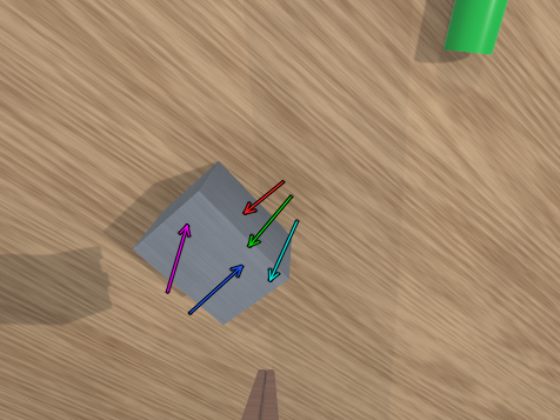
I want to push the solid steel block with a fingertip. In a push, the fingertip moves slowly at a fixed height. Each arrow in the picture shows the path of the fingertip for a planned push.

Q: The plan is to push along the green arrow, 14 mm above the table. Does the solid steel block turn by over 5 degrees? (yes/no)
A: yes
